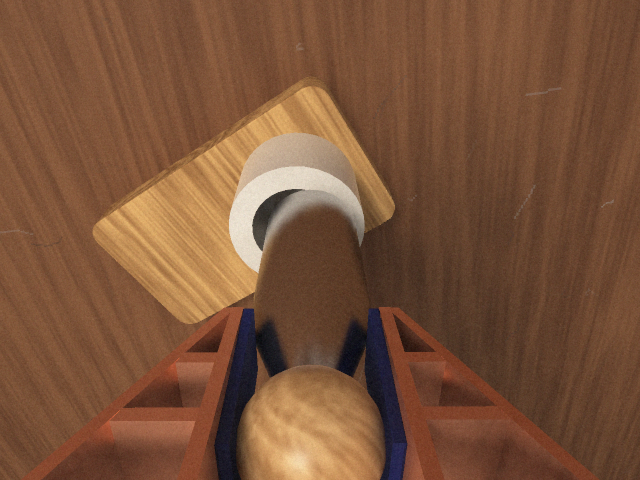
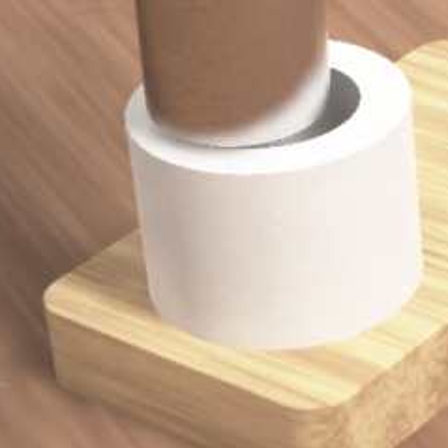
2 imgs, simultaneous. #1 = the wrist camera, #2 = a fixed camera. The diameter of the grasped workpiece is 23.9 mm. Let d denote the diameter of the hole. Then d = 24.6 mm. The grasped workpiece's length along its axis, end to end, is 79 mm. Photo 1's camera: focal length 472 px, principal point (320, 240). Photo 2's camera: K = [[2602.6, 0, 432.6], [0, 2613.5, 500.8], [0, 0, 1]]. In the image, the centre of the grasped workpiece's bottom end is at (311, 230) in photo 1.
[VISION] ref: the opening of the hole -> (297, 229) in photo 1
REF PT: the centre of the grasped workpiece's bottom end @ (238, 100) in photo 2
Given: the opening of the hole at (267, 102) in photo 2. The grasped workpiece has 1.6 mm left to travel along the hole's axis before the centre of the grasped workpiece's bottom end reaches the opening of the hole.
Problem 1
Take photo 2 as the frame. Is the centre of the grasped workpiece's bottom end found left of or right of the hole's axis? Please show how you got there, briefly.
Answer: Leading end at (238, 100), hole at (267, 102)
Gap along the axis ≈ 1.6 mm
Pushed straight in, it lands at (239, 111)
Its miss has a component of 28.5 px left
Scale that way ≈ 7.72 px/mm
Offset = 28.5 / 7.72 = 3.7 mm
So: Left
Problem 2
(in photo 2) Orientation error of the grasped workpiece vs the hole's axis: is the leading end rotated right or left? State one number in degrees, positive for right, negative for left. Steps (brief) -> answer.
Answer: Leading end at (238, 100)
10 mm back along its center line: (232, 31)
If it were straight, that would be at (230, 29)
The difference has a component of 2.2 px right
At about 7.9 px/mm, that's 2.2 / 7.9 = 0.3 mm
Its back end leans asin(0.3 / 10) = 2° that way, so its leading end points left
So: -2
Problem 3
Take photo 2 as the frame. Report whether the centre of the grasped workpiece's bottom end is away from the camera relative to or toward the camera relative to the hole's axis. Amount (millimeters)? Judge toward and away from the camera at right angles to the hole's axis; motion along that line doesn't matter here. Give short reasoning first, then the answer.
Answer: Photo 2: leading end at (238, 100), hole at (267, 102)
Photo 1: leading end at (311, 230), hole at (297, 229)
Let g be the gap along the axis, d the offset away from photo 2's camera, and s the offset to the right in photo 2
s ≈ -3.7 mm
In photo 2 it looks 0.7 mm out along the axis: 0.89 g + 0.46 d = 0.7
In photo 1 it looks 0.1 mm out along the axis: 0.5 g + 0.85 d - 0.17 s = 0.1
Solving: g = 1.6 mm, d = -1.6 mm
So: Toward, 1.6 mm
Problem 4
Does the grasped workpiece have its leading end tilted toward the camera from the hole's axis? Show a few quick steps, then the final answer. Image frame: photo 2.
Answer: If it were straight, the grasped workpiece would be seen about 63° from end-on
It's seen about 59° from end-on
Its back end leans 63 - 59 = 4° toward the camera, so its leading end points away from the camera
So: No
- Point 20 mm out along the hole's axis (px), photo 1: (295, 271)
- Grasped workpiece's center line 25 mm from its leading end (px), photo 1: (311, 279)
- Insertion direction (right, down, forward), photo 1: [-0.03, -0.52, 0.85]
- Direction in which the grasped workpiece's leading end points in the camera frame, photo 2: [0.02, 0.77, 0.64]
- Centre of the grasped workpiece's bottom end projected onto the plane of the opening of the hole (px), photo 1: (311, 227)
